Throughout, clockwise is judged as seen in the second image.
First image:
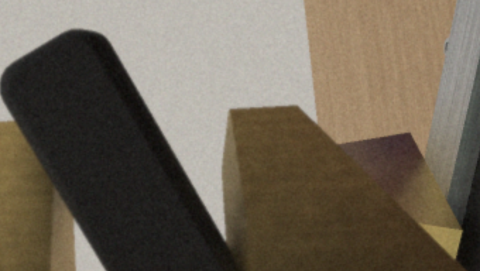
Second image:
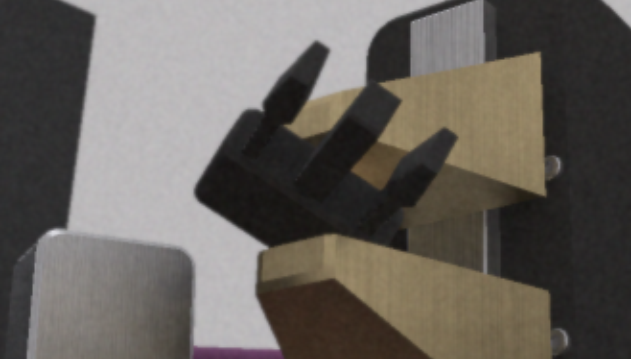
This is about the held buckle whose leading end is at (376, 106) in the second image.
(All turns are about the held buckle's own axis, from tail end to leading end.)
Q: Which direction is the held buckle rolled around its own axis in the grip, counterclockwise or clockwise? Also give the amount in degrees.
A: 27° clockwise
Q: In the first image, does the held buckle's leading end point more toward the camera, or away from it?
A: Away
